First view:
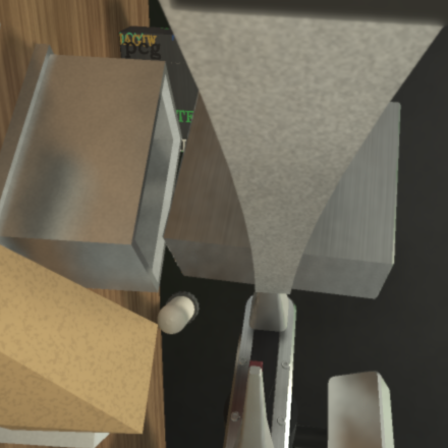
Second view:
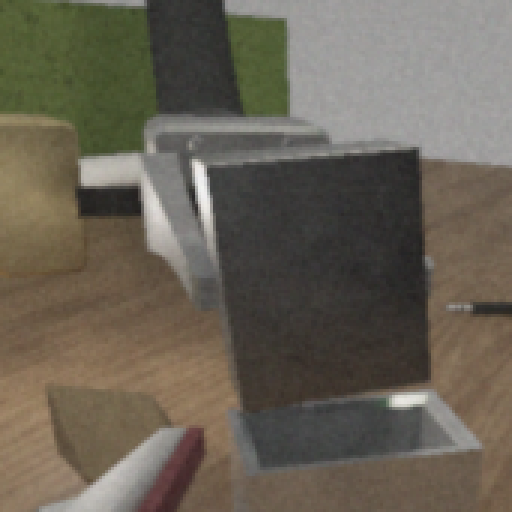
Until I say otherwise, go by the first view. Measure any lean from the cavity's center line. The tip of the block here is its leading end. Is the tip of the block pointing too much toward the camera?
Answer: No
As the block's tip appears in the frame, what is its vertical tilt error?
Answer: Tip tilted up
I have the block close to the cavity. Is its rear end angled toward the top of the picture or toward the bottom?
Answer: Bottom
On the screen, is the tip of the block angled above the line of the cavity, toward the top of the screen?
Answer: Yes
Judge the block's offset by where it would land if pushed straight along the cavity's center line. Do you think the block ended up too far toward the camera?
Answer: Yes
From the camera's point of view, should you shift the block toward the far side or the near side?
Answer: The far side
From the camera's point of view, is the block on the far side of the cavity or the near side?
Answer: The near side
